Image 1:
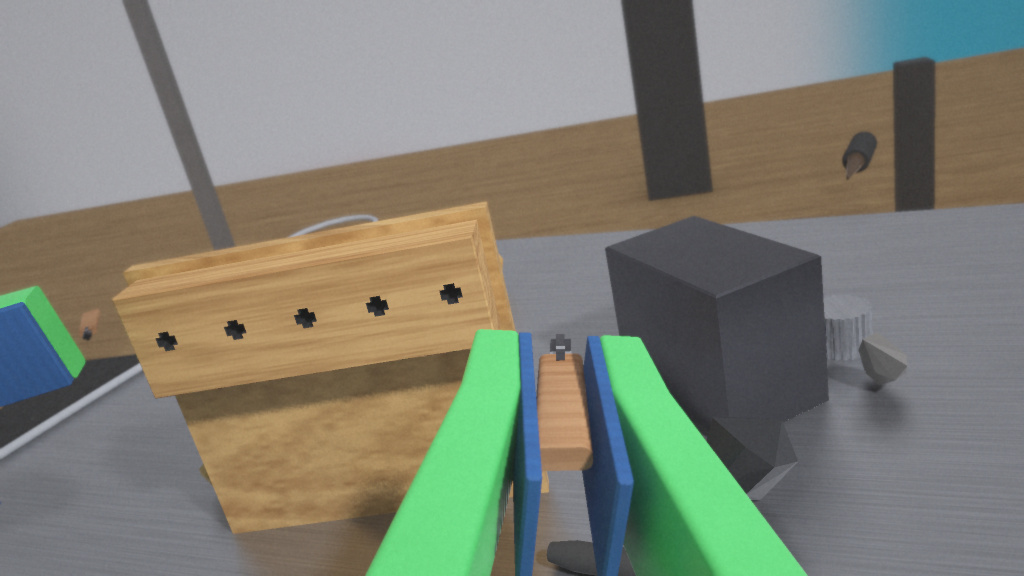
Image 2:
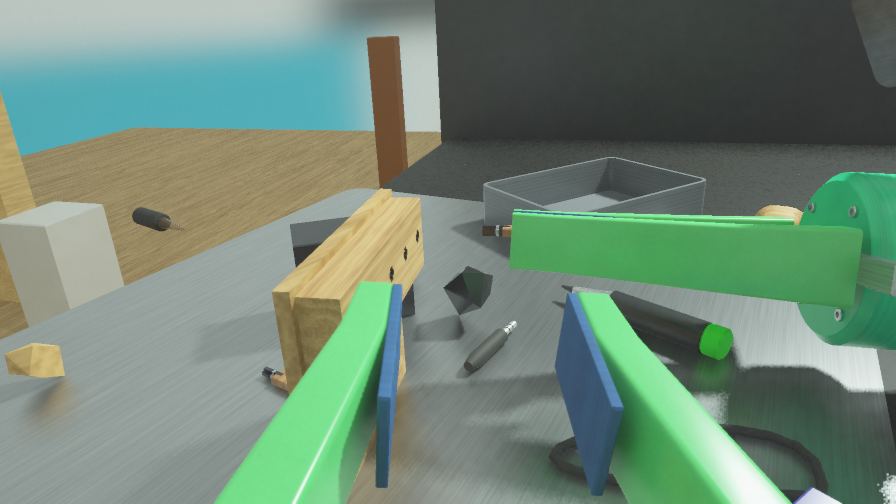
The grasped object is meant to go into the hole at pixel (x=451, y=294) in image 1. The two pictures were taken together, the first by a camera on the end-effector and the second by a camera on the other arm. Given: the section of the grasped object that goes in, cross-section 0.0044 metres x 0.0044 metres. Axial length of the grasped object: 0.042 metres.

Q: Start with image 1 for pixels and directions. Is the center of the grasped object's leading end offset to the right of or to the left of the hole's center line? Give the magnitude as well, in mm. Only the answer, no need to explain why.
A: Right, 26.4 mm
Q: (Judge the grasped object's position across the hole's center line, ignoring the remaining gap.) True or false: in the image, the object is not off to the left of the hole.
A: True
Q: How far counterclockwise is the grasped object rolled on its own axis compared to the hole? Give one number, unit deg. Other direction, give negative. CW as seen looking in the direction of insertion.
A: -8
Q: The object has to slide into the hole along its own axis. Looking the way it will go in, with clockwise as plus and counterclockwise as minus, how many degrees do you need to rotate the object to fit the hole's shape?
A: -8°
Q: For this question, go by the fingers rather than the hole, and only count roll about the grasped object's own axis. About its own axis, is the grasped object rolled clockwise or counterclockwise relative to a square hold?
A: Counterclockwise
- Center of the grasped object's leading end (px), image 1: (560, 342)
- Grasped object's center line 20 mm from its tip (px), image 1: (561, 389)
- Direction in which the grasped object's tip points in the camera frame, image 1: [0.05, -0.39, 0.92]
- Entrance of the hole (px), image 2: (417, 236)
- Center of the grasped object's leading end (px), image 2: (482, 230)
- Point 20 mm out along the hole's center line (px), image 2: (466, 237)
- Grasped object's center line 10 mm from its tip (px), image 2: (505, 231)
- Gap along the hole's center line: 22.6 mm
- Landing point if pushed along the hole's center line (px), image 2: (432, 229)
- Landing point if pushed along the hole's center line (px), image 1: (560, 300)
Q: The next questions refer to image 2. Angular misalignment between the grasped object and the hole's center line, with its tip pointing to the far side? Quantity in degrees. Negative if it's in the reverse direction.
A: 0
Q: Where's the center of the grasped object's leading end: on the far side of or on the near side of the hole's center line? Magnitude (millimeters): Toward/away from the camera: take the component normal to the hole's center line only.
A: Far side, 26.4 mm
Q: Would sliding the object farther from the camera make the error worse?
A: Yes
